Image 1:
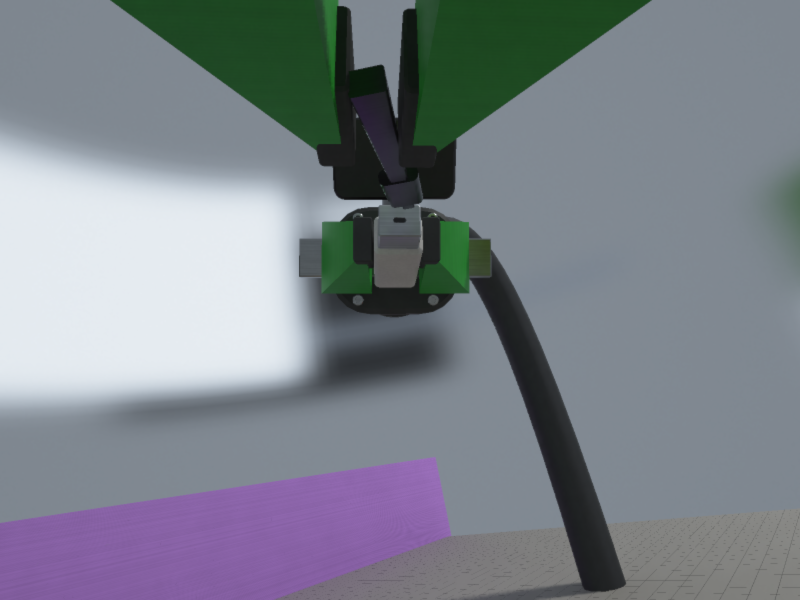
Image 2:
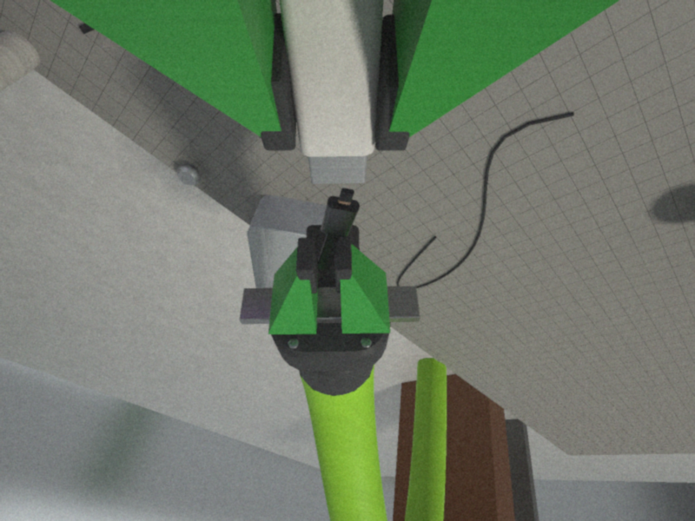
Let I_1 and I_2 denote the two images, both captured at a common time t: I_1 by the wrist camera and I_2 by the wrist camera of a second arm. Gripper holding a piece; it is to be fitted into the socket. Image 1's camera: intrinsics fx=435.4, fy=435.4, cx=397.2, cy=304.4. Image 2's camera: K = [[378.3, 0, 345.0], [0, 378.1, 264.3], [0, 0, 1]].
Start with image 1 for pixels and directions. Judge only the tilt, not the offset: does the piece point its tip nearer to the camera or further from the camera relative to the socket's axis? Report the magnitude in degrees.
Further, 17°
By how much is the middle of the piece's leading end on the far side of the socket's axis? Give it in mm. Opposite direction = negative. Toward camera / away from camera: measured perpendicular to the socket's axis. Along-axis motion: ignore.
+0.5
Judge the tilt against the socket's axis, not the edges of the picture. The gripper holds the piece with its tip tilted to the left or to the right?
The tip is tilted to the right.
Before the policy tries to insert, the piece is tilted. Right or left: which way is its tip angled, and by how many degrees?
Right, 7 degrees
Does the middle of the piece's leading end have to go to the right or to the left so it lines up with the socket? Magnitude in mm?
Left, 2.2 mm
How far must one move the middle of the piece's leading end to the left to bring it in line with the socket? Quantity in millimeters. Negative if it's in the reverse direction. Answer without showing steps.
+2.2
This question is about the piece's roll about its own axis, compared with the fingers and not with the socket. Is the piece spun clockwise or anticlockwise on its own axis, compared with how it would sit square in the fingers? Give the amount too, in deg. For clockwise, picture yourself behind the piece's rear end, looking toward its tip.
Anticlockwise, 8°
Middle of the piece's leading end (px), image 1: [408, 206]
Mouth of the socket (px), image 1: [399, 220]
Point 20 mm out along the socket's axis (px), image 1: [403, 183]
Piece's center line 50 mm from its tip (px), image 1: [383, 133]
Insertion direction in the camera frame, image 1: [-0.04, 0.31, 0.95]
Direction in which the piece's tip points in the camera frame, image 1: [0.11, 0.04, 0.99]
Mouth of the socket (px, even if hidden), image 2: [338, 168]
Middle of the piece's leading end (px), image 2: [347, 190]
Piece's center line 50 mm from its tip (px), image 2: [327, 252]
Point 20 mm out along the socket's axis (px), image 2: [340, 220]
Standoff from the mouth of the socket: 7.6 mm
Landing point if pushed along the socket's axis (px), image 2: [347, 169]
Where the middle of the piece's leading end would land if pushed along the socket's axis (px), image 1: [406, 219]
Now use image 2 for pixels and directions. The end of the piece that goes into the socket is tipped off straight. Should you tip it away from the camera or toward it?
away
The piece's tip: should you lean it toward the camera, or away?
away
